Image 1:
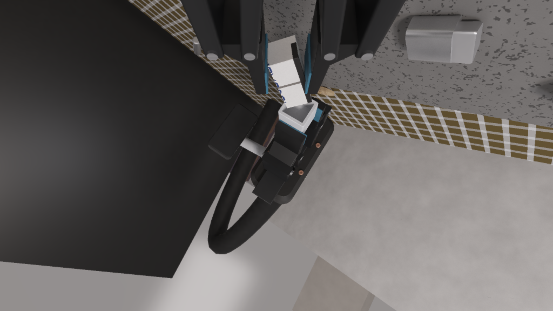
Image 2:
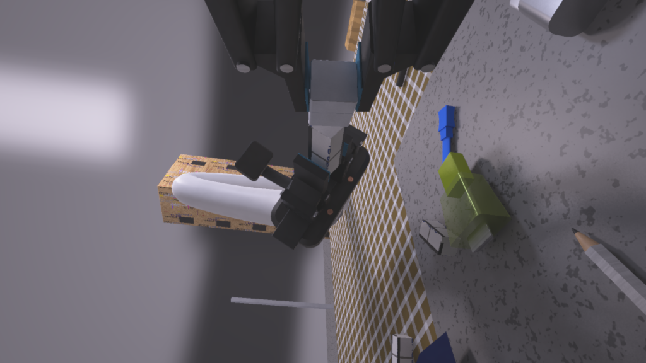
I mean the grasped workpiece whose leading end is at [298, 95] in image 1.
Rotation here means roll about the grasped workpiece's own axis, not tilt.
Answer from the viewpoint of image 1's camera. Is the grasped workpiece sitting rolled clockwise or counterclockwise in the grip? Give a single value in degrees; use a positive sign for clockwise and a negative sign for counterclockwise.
-5
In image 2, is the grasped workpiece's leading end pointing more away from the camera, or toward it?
toward
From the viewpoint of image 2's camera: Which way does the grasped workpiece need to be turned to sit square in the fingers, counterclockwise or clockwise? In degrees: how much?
counterclockwise, 5°
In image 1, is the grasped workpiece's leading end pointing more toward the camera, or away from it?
away
